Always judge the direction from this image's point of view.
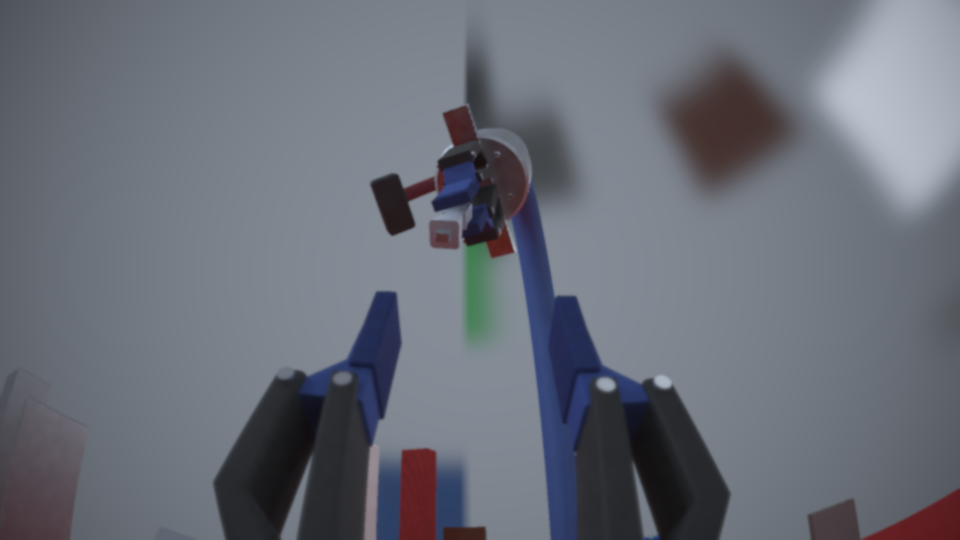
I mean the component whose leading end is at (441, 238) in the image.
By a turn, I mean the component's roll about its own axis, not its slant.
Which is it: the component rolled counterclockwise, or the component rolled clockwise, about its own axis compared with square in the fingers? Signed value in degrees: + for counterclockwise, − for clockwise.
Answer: -18.5
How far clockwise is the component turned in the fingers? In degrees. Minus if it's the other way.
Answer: +18.5
